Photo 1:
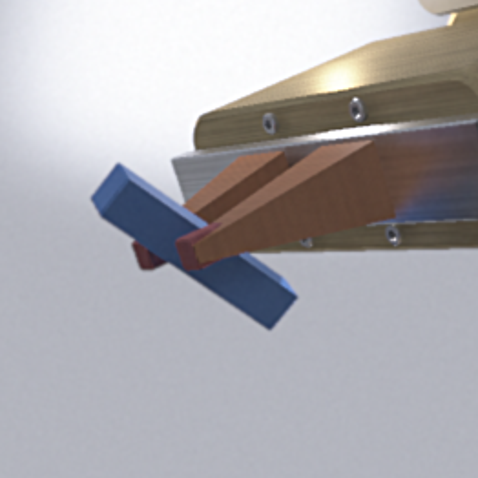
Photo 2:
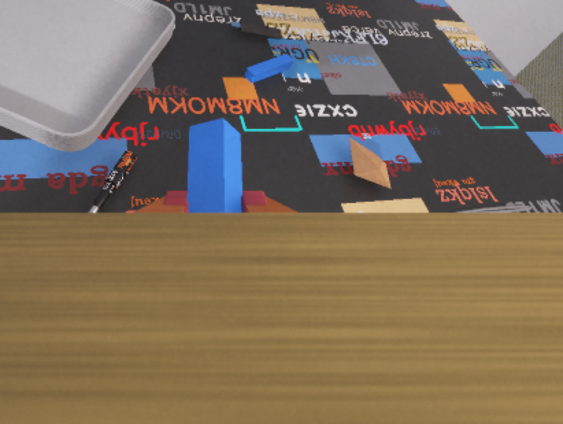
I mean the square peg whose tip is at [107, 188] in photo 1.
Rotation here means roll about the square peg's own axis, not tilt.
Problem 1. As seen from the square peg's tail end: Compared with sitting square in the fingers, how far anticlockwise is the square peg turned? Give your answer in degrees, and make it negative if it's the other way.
+28
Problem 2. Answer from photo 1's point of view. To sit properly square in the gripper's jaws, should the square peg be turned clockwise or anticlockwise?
anticlockwise
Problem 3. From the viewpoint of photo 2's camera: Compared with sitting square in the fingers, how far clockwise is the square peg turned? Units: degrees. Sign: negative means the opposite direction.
-28
